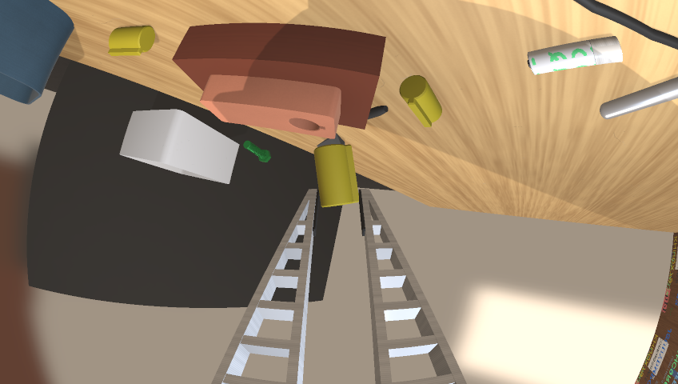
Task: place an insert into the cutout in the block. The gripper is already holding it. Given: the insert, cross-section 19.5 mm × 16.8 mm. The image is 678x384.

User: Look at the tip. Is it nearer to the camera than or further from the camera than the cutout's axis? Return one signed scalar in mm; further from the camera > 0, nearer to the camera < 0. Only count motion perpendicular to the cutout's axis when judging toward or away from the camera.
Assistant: -3
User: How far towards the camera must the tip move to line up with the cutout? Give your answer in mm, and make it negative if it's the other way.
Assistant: -3
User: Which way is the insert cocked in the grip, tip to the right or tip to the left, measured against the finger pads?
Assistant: left
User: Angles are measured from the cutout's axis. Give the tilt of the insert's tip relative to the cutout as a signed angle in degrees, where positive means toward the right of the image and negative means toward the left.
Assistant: -20.0°
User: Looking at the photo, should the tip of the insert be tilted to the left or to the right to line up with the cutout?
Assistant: To the right.
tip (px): (329, 147)
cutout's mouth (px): (303, 125)
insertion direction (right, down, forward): [0.20, -0.97, 0.11]
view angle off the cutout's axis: 70.7°
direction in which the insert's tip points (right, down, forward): [-0.14, -0.99, 0.03]
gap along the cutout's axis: 10 mm
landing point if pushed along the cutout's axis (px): (333, 130)
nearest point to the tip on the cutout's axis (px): (299, 142)
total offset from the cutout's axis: 16 mm
